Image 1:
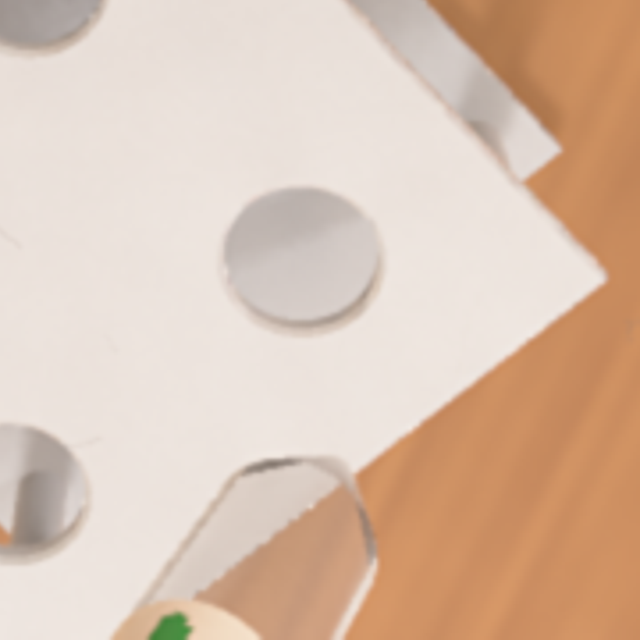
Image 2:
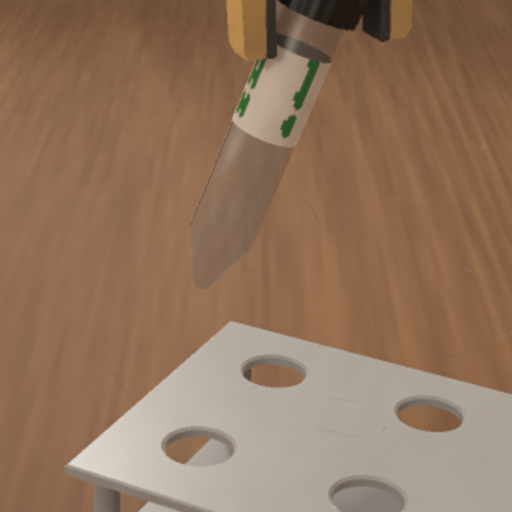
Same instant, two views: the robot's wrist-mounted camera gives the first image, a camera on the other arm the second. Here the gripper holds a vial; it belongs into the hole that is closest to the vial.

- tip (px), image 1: (334, 474)
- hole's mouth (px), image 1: (301, 261)
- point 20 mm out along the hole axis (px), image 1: (311, 382)
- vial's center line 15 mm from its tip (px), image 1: (270, 575)
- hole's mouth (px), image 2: (199, 445)
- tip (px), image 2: (200, 285)
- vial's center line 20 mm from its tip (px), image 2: (243, 182)
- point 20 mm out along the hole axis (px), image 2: (202, 349)
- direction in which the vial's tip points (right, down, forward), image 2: [-0.36, 0.84, 0.41]
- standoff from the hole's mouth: 32.8 mm
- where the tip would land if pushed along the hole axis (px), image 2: (193, 446)
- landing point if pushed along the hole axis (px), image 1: (313, 260)
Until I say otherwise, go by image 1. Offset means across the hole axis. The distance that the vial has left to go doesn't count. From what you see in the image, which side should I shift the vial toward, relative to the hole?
The left
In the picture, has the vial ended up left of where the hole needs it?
No
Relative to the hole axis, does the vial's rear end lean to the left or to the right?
left
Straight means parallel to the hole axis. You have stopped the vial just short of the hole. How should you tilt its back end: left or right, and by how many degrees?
Right, 18°
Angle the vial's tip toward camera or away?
toward
